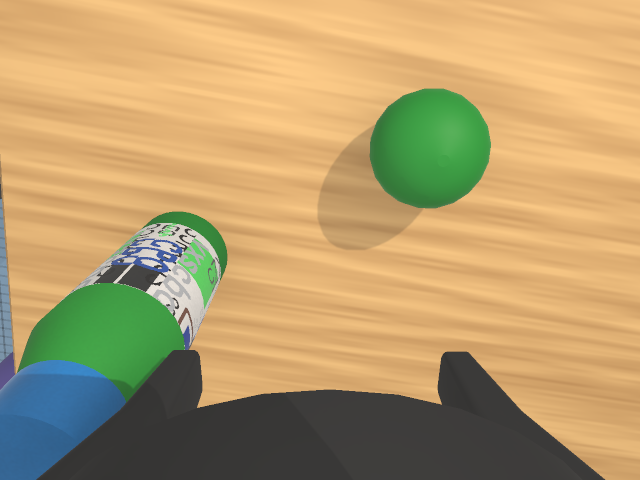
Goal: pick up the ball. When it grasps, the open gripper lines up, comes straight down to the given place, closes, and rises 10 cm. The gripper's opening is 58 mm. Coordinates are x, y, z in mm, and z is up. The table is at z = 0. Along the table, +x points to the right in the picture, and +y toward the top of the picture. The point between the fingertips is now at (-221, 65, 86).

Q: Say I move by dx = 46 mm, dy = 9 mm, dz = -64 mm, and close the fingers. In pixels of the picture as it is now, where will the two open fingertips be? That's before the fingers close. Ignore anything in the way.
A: (365, 241) and (521, 243)

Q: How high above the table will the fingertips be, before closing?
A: 21 mm

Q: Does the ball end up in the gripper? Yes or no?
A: No

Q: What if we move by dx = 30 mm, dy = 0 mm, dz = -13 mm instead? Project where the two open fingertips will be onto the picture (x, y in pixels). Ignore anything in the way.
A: (322, 340) and (535, 341)

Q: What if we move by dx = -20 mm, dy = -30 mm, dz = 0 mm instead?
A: (138, 464) and (355, 465)

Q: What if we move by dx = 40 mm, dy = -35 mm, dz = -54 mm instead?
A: (348, 358) and (499, 359)

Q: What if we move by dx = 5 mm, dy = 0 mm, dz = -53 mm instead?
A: (252, 276) and (416, 277)

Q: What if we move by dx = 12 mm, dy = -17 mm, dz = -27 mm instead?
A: (265, 361) and (450, 362)

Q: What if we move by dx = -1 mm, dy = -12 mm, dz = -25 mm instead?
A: (219, 352) and (410, 353)

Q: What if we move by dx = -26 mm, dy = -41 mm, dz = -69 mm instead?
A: (188, 349) and (326, 350)
